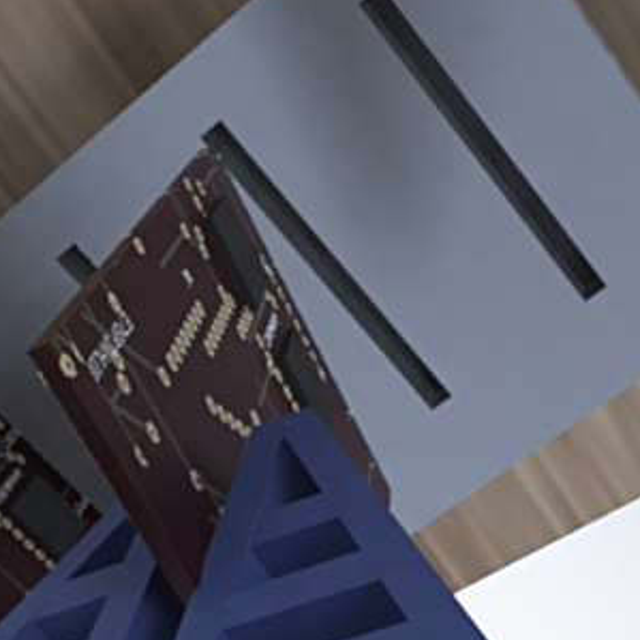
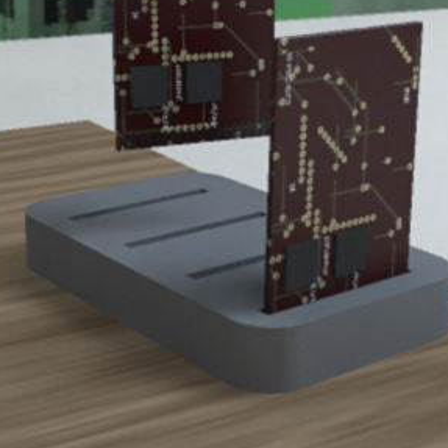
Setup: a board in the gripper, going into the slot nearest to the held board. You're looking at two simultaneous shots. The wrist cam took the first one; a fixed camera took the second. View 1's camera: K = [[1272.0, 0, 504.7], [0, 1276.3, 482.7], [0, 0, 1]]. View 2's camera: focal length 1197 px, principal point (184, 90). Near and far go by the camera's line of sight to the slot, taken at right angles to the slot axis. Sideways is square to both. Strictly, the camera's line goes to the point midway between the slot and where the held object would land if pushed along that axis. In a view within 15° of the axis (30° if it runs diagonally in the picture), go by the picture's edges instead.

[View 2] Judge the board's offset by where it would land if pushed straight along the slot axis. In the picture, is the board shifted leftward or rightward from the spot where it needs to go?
It's shifted leftward.

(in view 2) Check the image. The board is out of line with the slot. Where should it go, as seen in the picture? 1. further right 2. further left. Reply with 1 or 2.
1

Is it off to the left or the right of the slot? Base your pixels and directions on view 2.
left

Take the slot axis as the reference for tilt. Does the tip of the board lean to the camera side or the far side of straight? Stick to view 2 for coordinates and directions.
It leans to the camera side, by 4°.

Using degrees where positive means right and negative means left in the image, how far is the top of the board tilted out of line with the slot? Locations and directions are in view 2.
-2°
